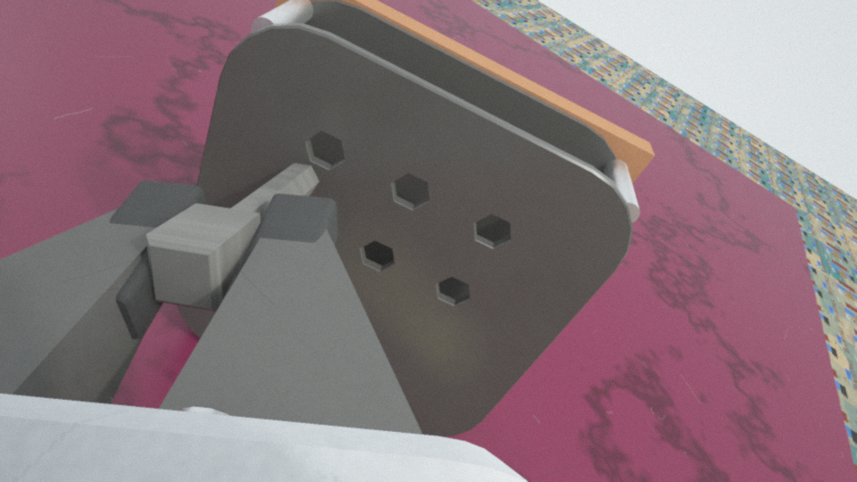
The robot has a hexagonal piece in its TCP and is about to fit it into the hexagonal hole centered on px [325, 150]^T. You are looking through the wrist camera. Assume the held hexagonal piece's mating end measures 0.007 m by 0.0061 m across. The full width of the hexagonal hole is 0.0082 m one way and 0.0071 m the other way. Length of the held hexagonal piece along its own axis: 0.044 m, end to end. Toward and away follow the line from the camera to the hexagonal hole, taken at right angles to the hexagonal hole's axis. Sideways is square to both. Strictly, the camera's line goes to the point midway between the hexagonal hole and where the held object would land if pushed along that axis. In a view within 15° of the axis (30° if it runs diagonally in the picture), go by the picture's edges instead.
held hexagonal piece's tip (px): (303, 178)
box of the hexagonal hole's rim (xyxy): [306, 132, 343, 168]
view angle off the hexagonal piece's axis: 27 degrees
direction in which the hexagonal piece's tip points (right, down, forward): [0.15, -0.39, 0.91]
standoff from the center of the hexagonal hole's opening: 2.1 mm
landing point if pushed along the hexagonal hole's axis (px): (306, 173)
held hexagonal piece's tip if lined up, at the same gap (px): (321, 155)

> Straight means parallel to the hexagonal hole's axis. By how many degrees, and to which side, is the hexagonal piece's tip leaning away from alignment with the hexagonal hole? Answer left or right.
6 degrees, right

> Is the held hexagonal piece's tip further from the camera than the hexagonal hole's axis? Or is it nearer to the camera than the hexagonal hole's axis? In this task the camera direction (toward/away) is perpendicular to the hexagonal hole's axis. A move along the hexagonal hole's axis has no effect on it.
further

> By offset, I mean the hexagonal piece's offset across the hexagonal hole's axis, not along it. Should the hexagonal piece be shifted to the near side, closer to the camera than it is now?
Yes

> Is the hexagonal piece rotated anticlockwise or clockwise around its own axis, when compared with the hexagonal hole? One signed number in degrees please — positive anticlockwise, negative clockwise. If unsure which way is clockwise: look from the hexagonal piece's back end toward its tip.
20

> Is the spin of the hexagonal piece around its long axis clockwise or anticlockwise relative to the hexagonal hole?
anticlockwise

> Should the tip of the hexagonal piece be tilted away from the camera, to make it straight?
No
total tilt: 11 degrees
